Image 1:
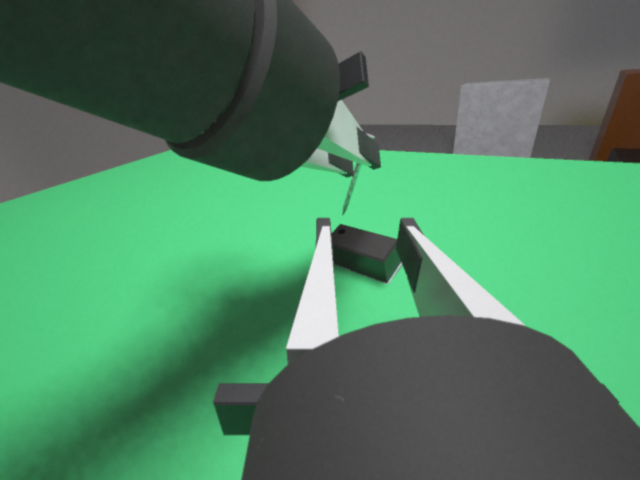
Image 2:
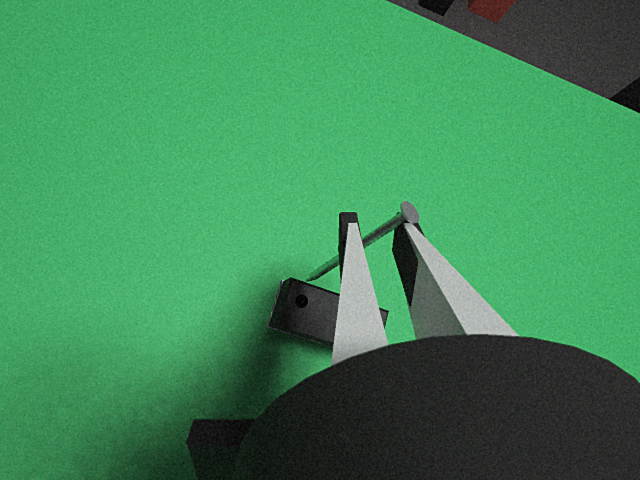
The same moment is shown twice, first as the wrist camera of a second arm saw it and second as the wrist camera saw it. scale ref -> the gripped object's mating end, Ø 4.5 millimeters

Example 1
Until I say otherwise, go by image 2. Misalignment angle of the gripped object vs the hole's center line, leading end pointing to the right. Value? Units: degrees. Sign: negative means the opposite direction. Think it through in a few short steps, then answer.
Leading end at (306, 281)
50 mm back along its center line: (372, 237)
If it were straight, that would be at (335, 269)
The difference has a component of 43.5 px to the right
At about 2.27 px/mm, that's 43.5 / 2.27 = 19.2 mm
Its rear end leans asin(19.2 / 50) = 23° that way, so its leading end points to the left
=> -23
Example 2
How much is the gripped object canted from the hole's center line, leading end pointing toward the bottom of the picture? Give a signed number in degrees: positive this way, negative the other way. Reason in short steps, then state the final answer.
Leading end at (306, 281)
50 mm back along its center line: (372, 237)
If it were straight, that would be at (335, 269)
The difference has a component of 37.3 px toward the top of the picture
At about 2.38 px/mm, that's 37.3 / 2.38 = 15.7 mm
Its rear end leans asin(15.7 / 50) = 18° that way, so its leading end points toward the bottom of the picture
=> 18
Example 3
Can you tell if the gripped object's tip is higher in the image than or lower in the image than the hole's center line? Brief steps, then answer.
Leading end at (306, 281), hole at (301, 301)
Gap along the axis ≈ 10.4 mm
Pushed straight in, it lands at (301, 282)
Its miss has a component of 18.4 px toward the top of the picture
Scale that way ≈ 1.85 px/mm
Offset = 18.4 / 1.85 = 9.9 mm
=> Higher
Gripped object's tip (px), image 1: (342, 215)
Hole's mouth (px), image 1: (341, 231)
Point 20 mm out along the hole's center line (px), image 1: (337, 214)
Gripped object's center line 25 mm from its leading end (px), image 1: (350, 190)
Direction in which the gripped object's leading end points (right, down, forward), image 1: [-0.24, 0.83, 0.51]
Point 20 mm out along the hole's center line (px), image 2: (310, 299)
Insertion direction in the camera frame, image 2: [-0.26, 0.19, 0.95]
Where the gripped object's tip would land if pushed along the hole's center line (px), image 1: (344, 224)
